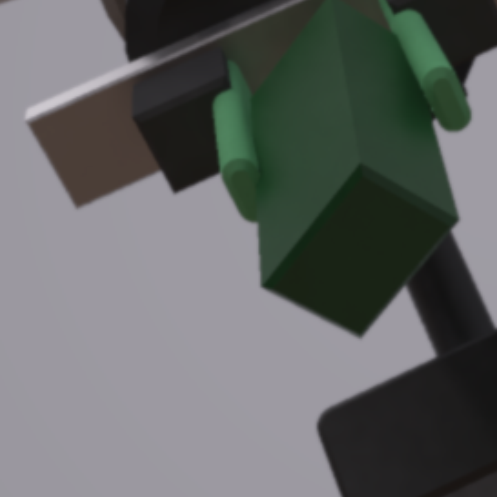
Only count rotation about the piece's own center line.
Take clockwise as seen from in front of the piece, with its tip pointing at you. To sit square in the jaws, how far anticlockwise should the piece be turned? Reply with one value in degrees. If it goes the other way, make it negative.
-32
